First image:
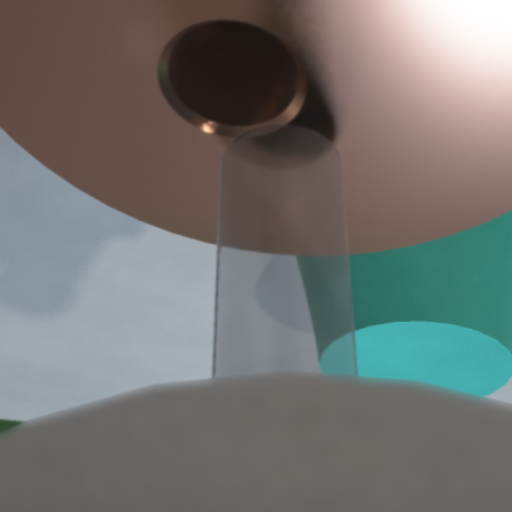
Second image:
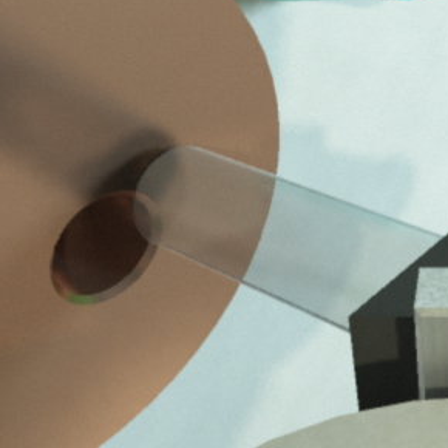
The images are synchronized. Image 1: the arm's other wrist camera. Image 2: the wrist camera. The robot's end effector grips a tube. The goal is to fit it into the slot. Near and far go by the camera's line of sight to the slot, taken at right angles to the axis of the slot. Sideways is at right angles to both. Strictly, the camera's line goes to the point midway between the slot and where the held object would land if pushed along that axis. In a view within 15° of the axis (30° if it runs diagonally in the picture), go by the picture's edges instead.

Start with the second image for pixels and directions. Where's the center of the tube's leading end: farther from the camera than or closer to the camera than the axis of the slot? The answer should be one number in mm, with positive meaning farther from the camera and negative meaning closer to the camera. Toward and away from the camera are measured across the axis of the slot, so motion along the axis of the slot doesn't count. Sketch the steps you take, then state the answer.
The second image: tip at [176, 194], slot at [109, 247]
The first image: tip at [280, 165], slot at [231, 83]
Let g be the gap along the axis, d the offset away from the second image's camera, and s the offset downward in the second image
s ≈ -15.3 mm
In the second image it looks 4.0 mm out along the axis: 0.71 g + 0.7 d + 0.04 s = 4.0
In the first image it looks 10.8 mm across the axis (right is positive): -0.65 d - 0.76 s = 10.8
Solving: g = 5.2 mm, d = 1.3 mm
=> 1.3

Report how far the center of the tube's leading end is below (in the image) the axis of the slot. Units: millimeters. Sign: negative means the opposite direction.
-15.3

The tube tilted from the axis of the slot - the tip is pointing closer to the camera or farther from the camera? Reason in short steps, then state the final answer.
If it were straight, the tube would be seen about 47° from end-on
It's seen about 43° from end-on
Its rear end leans 47 - 43 = 4° closer to the camera, so its tip points farther from the camera
=> Farther

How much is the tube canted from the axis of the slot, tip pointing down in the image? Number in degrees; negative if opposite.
3

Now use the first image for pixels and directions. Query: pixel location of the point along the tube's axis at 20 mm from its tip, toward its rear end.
[282, 258]

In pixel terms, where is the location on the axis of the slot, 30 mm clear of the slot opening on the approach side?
[206, 228]

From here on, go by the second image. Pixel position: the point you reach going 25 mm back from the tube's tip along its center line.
[263, 230]

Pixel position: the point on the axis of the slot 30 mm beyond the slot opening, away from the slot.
[214, 309]

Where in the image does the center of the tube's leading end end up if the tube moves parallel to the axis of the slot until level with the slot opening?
[158, 185]

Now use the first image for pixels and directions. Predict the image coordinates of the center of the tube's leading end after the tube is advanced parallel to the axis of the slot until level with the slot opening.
[283, 142]
